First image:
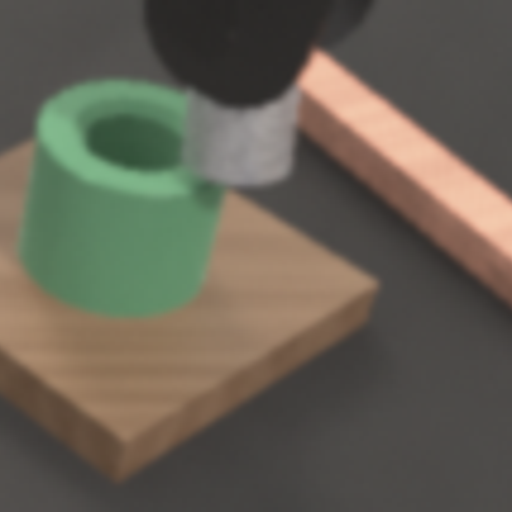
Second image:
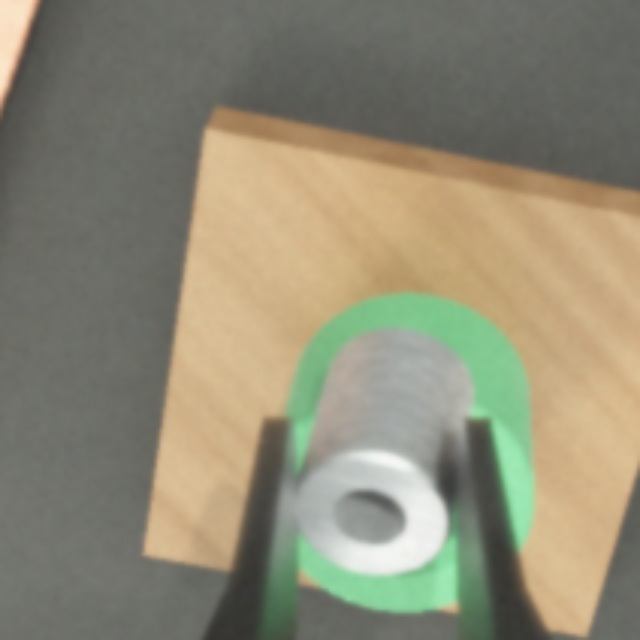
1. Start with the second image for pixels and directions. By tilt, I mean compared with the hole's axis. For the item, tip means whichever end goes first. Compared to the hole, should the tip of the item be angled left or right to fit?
Left.
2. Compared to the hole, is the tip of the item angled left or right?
Right.
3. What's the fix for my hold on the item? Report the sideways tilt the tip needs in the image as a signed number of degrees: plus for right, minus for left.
-4.7°
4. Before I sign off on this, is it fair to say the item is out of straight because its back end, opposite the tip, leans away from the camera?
Yes
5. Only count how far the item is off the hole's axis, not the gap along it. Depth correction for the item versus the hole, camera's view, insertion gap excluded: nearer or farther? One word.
farther
